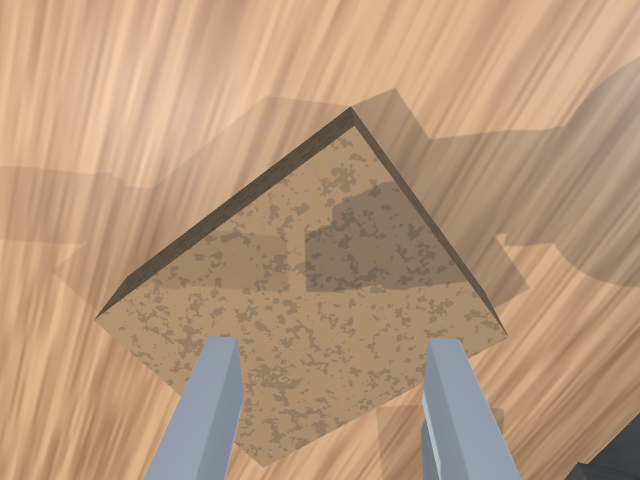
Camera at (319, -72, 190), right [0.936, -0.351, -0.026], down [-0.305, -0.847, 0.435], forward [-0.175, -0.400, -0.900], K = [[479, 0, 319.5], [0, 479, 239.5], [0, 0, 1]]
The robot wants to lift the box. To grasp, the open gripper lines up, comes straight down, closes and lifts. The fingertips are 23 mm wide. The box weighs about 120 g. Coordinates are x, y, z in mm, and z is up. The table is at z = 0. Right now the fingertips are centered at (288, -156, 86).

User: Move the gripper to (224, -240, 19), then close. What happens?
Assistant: It slips out as the fingers close.

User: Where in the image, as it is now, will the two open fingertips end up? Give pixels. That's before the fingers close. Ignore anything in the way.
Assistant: (218, 435) and (320, 437)

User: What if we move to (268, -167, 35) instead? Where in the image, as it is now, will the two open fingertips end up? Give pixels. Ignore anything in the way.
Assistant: (227, 312) and (358, 313)

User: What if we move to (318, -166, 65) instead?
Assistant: (351, 321) and (515, 322)

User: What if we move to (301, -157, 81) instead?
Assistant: (286, 347) and (468, 349)

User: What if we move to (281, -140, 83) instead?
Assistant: (196, 321) and (383, 323)
